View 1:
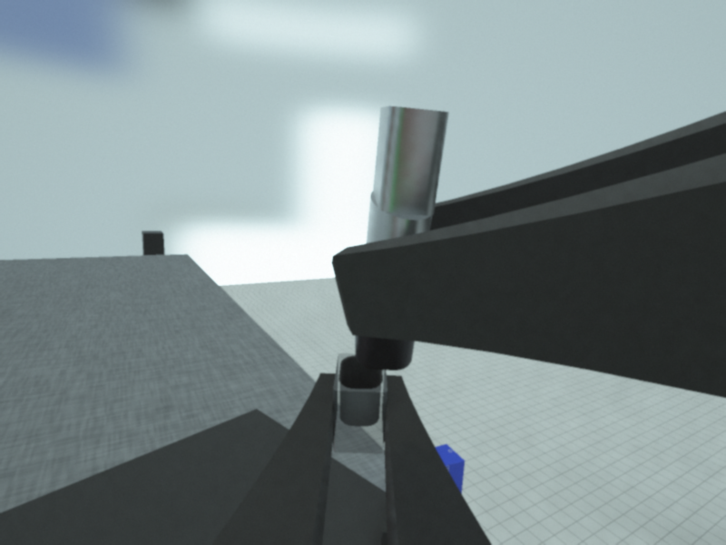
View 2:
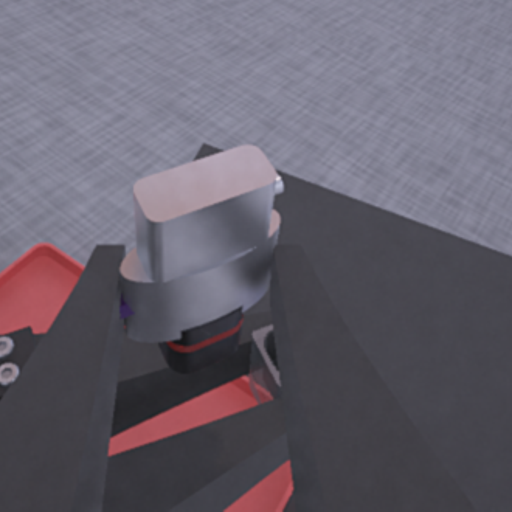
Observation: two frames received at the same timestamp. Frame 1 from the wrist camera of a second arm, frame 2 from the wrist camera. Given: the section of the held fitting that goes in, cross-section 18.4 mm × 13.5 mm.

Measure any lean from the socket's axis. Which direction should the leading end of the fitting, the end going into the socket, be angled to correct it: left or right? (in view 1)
right
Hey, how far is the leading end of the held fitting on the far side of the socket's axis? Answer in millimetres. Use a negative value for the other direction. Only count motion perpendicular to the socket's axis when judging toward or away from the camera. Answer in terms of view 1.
-32.5
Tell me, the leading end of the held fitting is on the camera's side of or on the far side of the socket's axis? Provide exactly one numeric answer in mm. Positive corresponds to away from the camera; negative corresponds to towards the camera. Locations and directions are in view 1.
-32.5
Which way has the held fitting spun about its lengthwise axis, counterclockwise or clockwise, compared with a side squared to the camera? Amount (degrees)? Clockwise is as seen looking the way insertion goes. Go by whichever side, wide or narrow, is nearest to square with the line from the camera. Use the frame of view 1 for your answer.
8 degrees counterclockwise
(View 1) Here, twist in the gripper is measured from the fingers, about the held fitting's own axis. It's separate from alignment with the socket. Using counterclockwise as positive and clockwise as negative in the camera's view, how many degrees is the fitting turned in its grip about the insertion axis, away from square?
+25°
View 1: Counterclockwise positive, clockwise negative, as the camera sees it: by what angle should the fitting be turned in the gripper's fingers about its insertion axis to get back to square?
-25°
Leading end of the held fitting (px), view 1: (381, 349)
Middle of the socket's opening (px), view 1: (361, 371)
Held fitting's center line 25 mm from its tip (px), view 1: (393, 254)
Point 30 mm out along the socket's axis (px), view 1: (363, 292)
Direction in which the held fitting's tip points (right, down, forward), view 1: [-0.09, 0.93, 0.36]
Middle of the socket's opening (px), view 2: (301, 345)
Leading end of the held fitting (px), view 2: (198, 340)
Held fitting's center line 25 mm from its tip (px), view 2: (201, 277)
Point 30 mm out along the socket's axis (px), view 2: (311, 277)
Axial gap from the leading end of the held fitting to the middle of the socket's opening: 29.1 mm
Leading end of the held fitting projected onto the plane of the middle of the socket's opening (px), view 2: (198, 405)
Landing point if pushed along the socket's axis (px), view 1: (376, 441)
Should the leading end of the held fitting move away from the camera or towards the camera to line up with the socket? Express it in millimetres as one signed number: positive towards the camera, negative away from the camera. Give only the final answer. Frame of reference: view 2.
-20.6
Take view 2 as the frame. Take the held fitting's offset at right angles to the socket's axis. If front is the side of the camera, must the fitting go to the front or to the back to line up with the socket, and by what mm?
To the back, 20.6 mm.
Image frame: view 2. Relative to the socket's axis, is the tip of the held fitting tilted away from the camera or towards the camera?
Away
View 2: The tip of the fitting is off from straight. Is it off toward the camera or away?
away
